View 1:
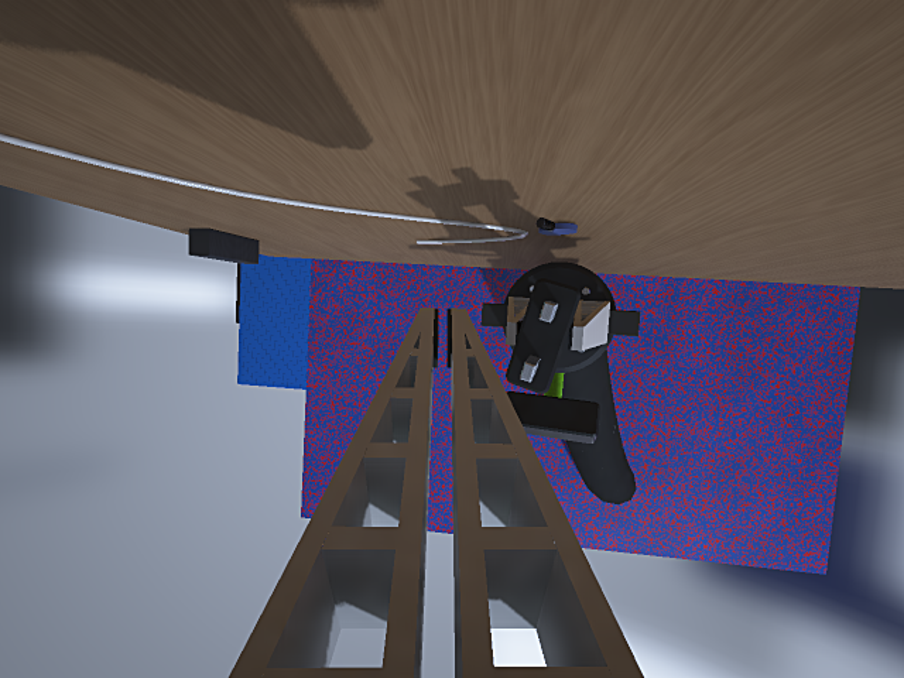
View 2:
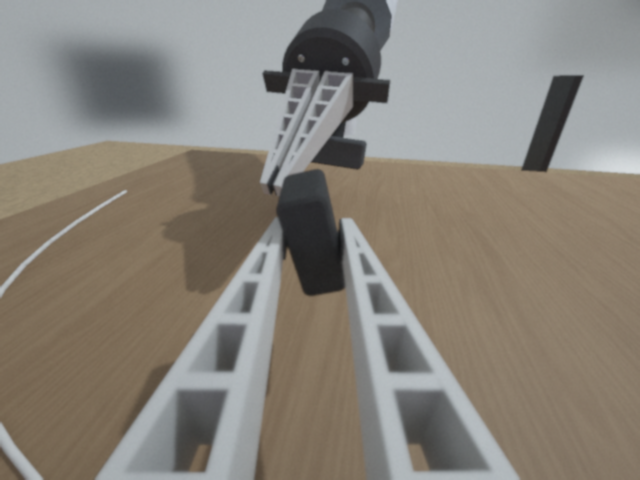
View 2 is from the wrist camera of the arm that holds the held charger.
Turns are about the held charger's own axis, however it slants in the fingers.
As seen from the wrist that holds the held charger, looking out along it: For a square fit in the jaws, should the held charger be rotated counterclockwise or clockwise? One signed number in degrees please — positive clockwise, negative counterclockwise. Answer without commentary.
+14
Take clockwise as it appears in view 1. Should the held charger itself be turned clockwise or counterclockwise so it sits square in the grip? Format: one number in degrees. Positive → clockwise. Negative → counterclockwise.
-14
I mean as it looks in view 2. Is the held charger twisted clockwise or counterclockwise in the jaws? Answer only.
counterclockwise
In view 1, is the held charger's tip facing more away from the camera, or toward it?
toward
